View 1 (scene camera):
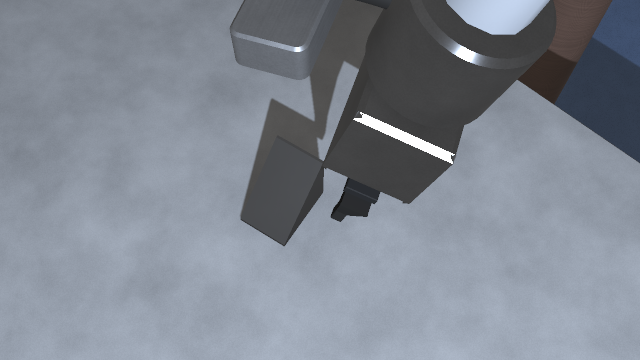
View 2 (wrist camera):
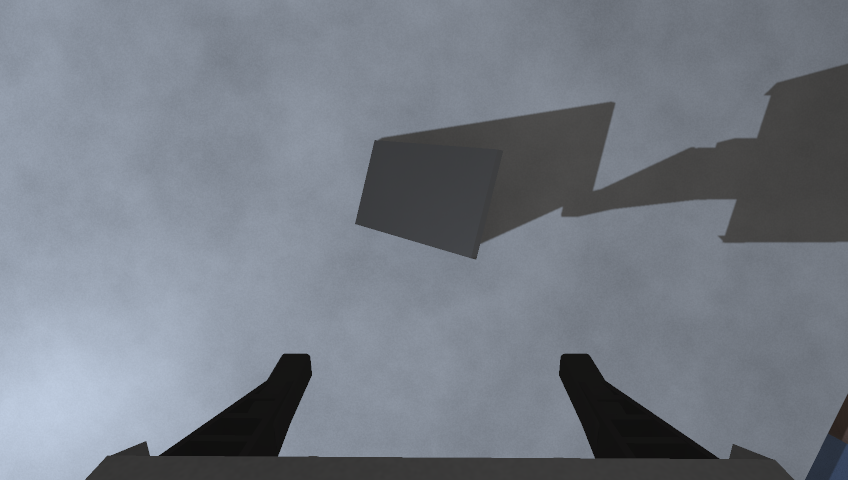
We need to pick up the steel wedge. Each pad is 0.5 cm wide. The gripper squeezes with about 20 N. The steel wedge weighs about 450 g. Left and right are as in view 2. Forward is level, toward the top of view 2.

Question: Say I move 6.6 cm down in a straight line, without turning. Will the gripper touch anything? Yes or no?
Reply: No
